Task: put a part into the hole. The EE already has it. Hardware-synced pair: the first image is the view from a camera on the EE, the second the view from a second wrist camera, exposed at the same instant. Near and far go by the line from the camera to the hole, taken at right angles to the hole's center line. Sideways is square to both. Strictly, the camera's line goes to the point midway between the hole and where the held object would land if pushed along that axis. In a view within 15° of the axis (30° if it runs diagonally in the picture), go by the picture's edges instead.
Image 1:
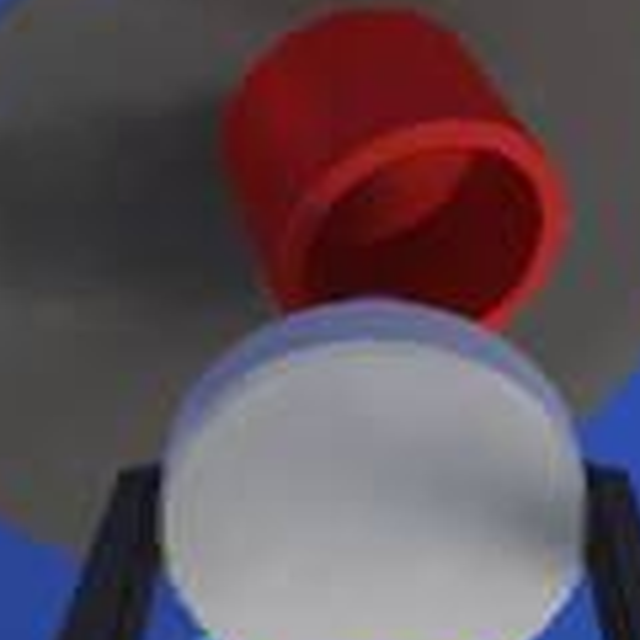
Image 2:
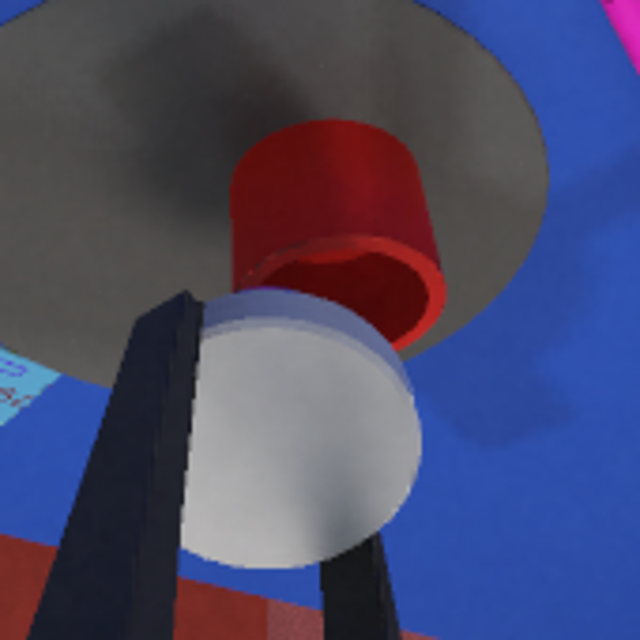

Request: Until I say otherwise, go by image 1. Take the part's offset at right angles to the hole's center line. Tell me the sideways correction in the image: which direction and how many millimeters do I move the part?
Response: Right, 13.1 mm
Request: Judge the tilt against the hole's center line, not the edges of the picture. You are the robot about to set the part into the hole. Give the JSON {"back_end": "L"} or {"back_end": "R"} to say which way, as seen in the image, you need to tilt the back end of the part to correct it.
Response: {"back_end": "R"}
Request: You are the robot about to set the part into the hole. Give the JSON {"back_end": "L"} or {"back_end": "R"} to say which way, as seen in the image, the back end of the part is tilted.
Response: {"back_end": "L"}
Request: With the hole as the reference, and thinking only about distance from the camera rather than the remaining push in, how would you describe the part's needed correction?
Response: Closer to the camera
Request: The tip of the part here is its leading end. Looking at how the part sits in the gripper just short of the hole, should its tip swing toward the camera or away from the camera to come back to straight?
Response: Its tip should swing 16° toward the camera.
